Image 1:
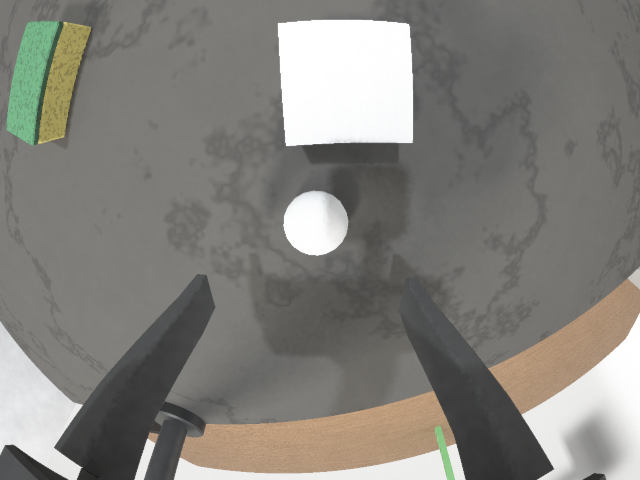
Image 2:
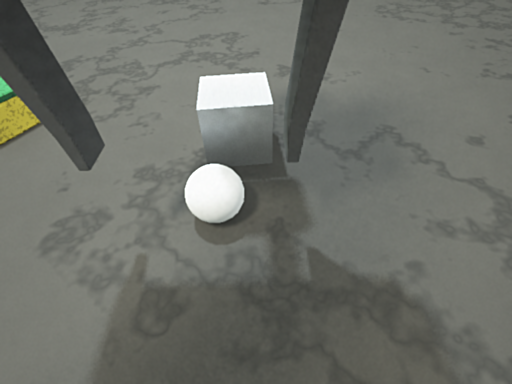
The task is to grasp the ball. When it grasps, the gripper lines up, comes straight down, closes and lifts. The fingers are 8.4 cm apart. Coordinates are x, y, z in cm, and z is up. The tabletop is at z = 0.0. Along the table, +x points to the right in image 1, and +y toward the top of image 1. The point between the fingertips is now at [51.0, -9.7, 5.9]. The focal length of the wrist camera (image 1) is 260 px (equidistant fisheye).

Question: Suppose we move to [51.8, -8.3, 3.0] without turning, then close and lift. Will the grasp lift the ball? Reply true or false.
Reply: false

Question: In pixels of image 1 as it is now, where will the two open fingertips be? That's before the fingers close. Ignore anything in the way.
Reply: [239, 236] and [406, 238]

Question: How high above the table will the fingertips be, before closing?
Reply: 3.0 cm
